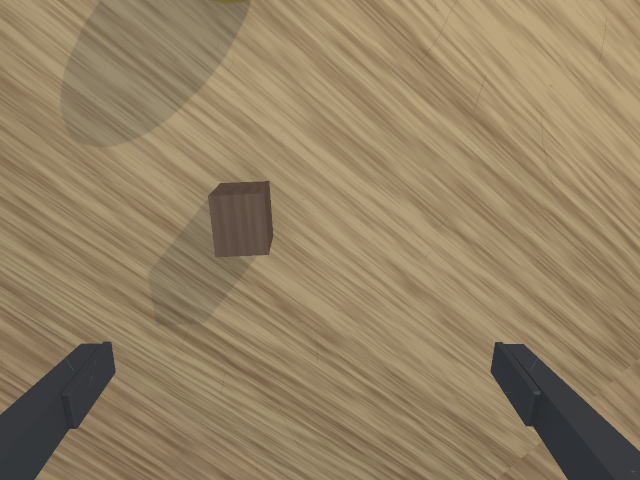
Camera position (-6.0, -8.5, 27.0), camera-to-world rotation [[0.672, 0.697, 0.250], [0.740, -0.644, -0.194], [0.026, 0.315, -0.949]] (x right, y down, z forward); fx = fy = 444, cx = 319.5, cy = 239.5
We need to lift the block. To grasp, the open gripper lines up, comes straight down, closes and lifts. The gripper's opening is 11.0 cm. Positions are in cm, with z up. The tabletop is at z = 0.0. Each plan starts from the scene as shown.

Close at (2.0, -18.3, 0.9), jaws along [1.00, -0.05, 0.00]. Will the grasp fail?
Yes

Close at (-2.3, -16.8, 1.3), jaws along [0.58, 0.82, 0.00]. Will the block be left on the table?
No.
